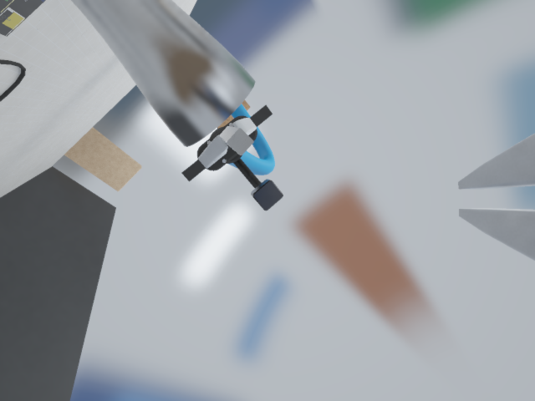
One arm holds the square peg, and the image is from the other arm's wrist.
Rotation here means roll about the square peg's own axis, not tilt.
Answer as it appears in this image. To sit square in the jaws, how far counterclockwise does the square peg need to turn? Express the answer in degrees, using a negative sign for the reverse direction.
-9
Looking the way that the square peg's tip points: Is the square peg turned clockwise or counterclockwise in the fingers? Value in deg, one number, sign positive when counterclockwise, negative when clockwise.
-9
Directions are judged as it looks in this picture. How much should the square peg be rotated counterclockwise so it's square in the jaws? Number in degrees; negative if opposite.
-9
